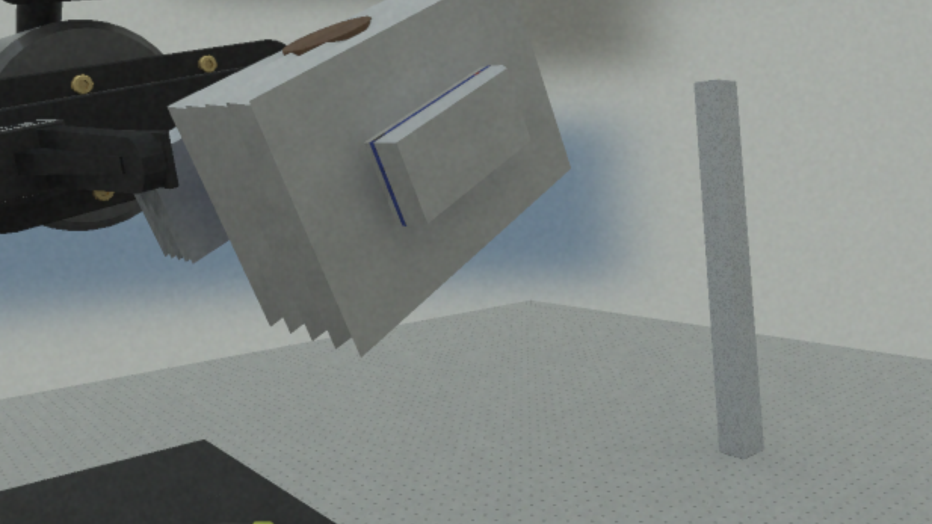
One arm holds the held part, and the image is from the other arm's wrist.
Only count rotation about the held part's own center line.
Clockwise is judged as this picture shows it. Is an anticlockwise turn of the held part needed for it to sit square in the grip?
no
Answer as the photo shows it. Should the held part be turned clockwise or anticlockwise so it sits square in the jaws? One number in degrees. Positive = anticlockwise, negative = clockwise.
-15
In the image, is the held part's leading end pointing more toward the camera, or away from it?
toward
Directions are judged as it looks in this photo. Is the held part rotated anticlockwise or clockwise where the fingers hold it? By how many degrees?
anticlockwise, 15°
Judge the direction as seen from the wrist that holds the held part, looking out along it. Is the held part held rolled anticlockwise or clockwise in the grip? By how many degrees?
clockwise, 15°
